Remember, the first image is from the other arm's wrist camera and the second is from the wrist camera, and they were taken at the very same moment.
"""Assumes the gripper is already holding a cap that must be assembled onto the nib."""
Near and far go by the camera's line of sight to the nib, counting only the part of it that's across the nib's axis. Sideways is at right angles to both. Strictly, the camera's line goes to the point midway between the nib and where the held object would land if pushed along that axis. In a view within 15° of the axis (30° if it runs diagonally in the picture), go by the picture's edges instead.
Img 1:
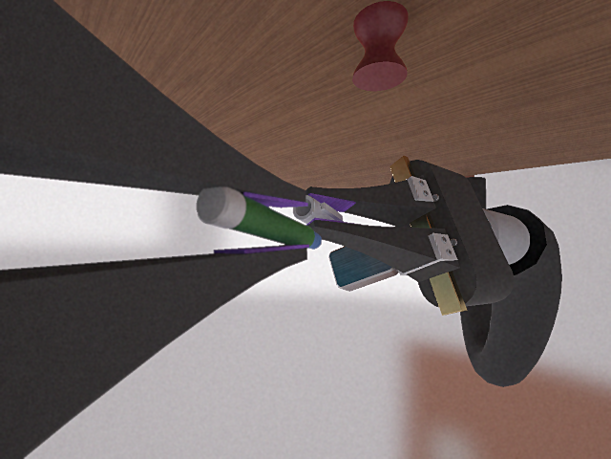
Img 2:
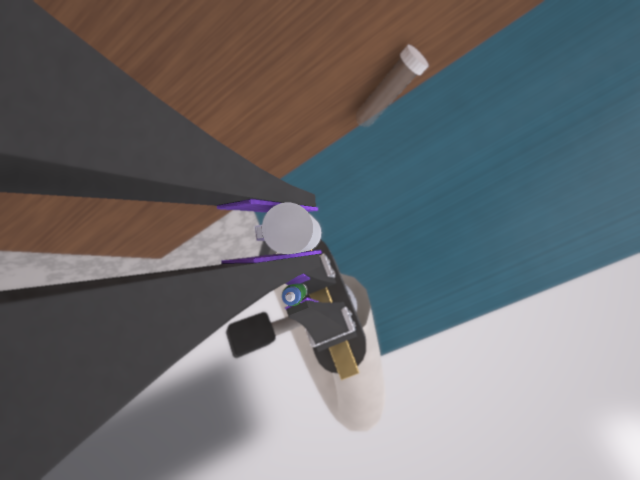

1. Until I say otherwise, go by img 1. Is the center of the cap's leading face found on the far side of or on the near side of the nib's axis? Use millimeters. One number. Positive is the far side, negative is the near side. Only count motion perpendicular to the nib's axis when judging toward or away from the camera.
+21.1
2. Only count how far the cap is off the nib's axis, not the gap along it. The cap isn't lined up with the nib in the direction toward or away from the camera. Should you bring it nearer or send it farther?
Nearer
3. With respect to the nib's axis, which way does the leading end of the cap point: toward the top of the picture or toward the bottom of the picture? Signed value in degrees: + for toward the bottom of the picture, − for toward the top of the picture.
-1
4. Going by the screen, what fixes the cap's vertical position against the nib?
Bring it lower
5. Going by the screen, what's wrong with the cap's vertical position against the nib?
It's high
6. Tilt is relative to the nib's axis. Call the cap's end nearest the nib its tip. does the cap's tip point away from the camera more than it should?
yes
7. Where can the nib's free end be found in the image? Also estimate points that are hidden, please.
(319, 243)
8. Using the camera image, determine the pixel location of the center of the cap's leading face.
(303, 207)
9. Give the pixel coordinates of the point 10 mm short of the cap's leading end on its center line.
(313, 213)
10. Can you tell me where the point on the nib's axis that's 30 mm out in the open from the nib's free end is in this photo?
(340, 251)
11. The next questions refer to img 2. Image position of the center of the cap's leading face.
(302, 233)
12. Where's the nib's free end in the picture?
(288, 297)
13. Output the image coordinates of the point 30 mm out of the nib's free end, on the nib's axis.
(279, 304)
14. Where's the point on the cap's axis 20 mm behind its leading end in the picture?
(294, 230)
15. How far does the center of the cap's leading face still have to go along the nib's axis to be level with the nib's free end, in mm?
10.8 mm
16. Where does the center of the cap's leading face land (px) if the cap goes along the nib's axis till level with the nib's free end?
(304, 237)
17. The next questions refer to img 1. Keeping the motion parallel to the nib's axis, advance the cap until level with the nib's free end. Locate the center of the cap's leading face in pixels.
(293, 201)
